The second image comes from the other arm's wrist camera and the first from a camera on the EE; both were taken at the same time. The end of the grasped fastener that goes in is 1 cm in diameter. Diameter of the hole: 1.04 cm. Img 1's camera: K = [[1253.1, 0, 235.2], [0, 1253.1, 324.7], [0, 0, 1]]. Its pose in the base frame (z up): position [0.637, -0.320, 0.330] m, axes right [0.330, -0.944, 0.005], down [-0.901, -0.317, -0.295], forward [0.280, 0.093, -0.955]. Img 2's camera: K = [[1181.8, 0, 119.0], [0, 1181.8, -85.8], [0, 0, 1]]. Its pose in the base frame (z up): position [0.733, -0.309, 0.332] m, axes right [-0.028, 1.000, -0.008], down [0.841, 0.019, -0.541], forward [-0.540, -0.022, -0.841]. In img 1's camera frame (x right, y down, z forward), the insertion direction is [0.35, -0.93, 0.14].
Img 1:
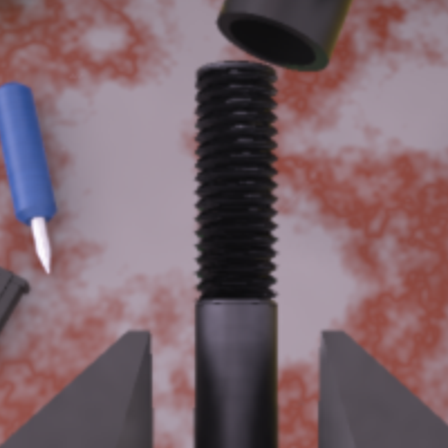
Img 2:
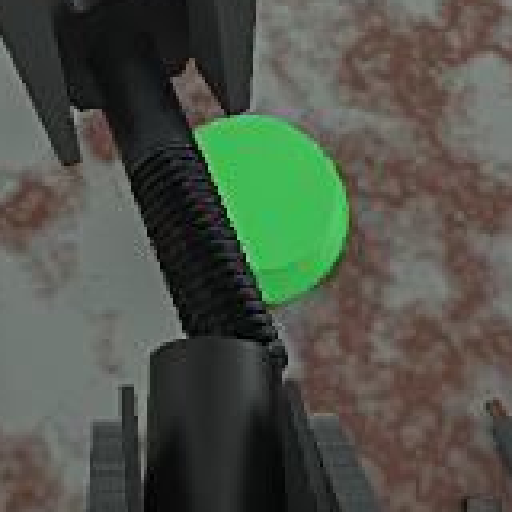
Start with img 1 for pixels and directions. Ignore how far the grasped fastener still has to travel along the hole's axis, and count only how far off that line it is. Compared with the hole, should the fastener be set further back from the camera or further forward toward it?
Further forward
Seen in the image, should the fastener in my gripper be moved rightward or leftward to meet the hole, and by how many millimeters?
Rightward, 2.6 mm
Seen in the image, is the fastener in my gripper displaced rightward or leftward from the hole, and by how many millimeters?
Leftward, 2.6 mm
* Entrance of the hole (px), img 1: (272, 42)
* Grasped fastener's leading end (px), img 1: (236, 71)
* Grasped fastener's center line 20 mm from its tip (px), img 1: (236, 239)
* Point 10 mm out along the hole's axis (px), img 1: (240, 124)
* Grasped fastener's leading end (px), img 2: (248, 375)
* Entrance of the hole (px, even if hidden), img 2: (215, 362)
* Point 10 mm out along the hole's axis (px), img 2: (215, 268)
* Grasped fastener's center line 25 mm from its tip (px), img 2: (172, 185)
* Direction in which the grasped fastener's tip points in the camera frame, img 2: [0.29, 0.66, -0.69]
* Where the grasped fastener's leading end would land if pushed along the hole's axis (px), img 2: (248, 392)
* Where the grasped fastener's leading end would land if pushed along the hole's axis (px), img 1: (241, 57)
